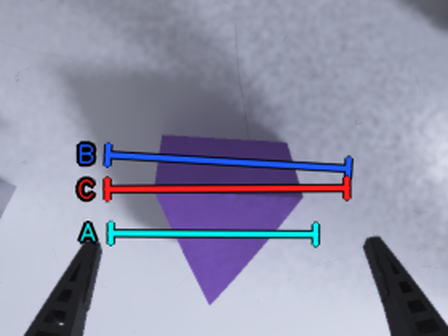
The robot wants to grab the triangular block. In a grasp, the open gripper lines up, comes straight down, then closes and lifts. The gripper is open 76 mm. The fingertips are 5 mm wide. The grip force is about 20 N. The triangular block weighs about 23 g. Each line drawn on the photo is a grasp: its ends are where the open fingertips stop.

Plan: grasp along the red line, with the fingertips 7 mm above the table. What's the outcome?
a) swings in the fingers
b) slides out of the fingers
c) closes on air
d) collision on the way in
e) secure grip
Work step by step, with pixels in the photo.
Open fingertips: (107, 189) and (346, 188)
Way in: clear.
The fingers overlap it by 16 mm from their tips.
Width at the pads: 29 mm
Once gripped, the pads press on it about 20° from head-on.
Weight: about 23 g
Center of mass: (220, 212), 5 mm horizontally from the middle of where it's gripped
The pads can hold that.
Answer: e
